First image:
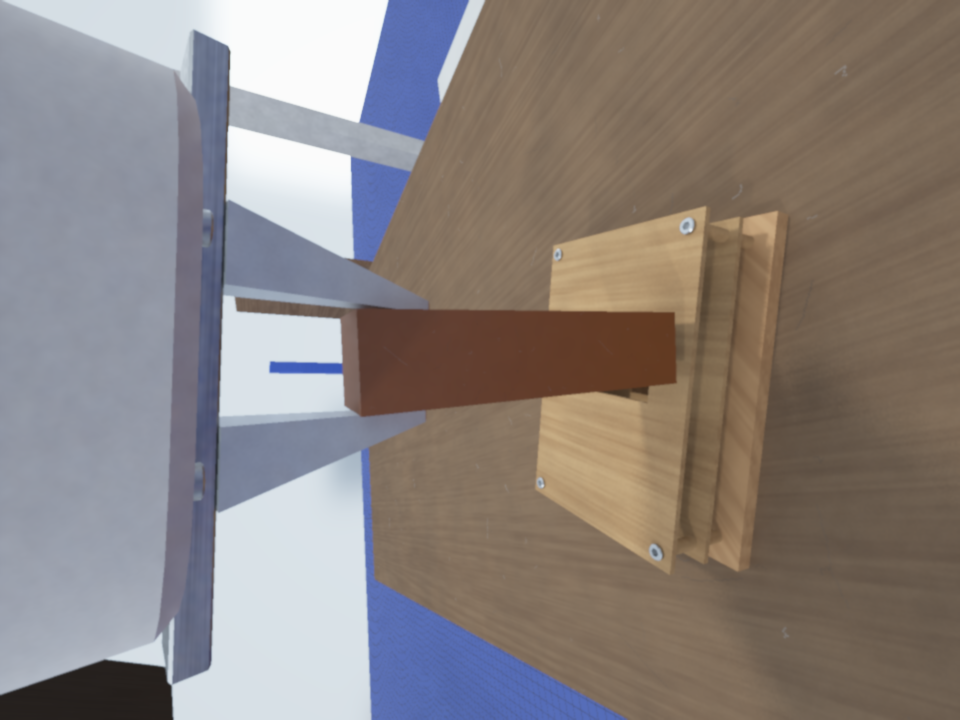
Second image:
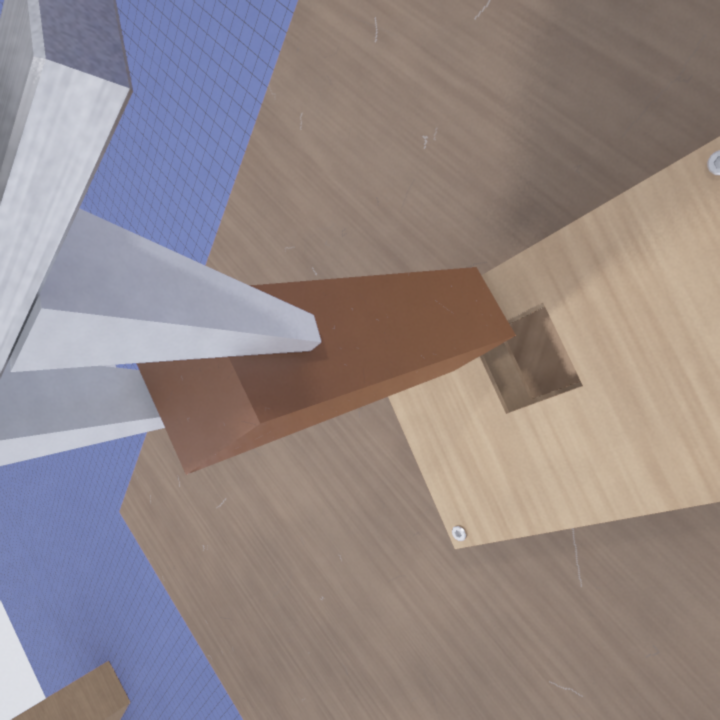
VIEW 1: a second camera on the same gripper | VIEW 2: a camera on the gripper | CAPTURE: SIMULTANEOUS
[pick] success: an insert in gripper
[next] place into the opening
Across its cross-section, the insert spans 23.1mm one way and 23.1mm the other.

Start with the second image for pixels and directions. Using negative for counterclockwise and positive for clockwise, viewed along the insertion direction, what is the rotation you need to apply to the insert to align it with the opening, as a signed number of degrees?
+5°
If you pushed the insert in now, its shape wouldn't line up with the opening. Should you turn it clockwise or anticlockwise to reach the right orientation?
Turn it clockwise.
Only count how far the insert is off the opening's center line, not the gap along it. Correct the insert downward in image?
Yes
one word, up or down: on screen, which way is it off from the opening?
up
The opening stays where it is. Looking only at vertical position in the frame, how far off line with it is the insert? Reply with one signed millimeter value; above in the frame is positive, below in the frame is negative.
+17 mm
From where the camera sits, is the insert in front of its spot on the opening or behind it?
behind
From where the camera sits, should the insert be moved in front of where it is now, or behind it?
in front
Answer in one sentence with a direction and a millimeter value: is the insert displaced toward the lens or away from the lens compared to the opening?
It is displaced 9 mm away from the lens.
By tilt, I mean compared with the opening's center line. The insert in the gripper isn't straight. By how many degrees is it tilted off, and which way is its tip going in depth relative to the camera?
4°, tip away from the camera
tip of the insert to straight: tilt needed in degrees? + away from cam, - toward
-4°
